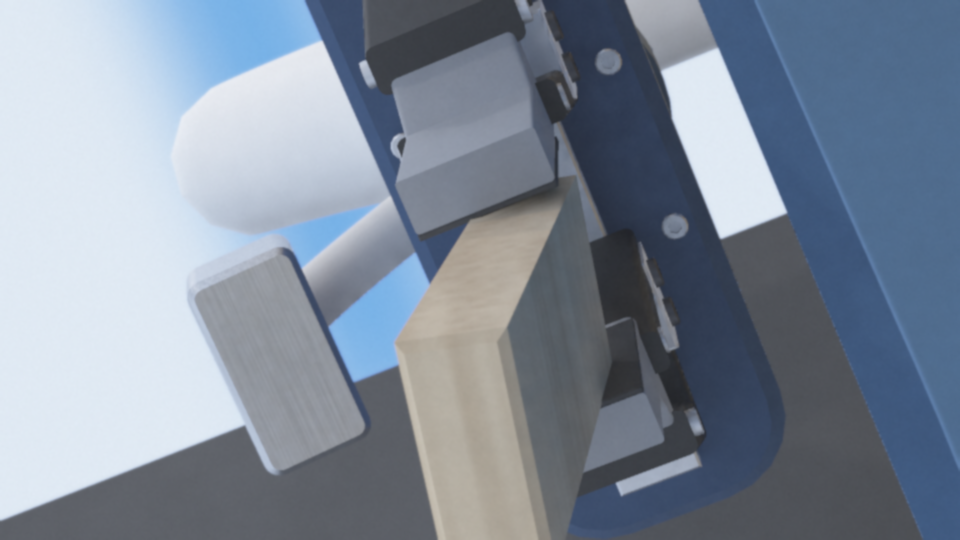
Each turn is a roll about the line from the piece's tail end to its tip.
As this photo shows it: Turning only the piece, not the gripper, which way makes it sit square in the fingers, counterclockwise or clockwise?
Counterclockwise
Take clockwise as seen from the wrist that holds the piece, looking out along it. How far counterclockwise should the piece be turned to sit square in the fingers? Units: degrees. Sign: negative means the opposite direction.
-12
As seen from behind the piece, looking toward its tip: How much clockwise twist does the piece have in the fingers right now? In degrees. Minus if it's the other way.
-12
